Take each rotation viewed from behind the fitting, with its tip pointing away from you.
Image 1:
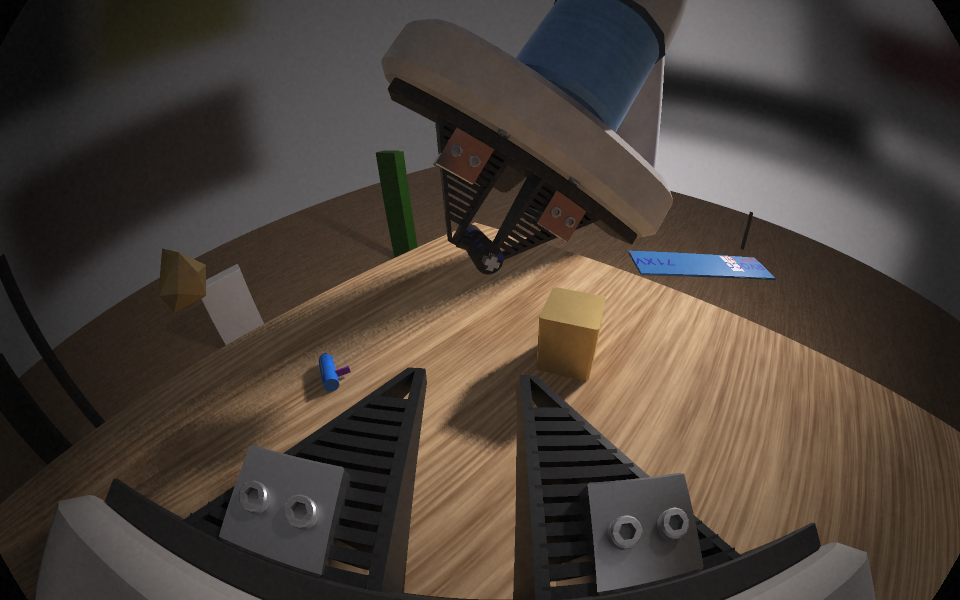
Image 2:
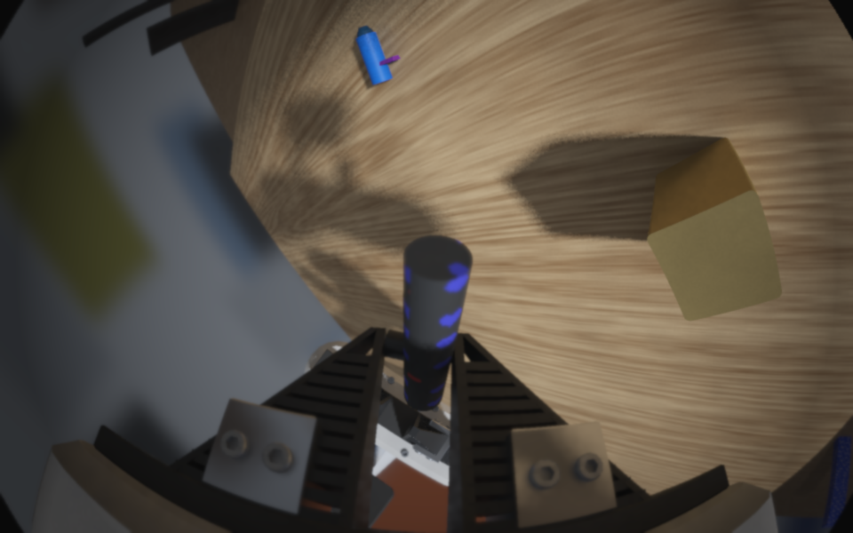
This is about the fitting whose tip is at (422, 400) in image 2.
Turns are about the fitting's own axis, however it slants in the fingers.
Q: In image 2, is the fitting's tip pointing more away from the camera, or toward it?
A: away
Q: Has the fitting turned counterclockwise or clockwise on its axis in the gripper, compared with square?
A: clockwise
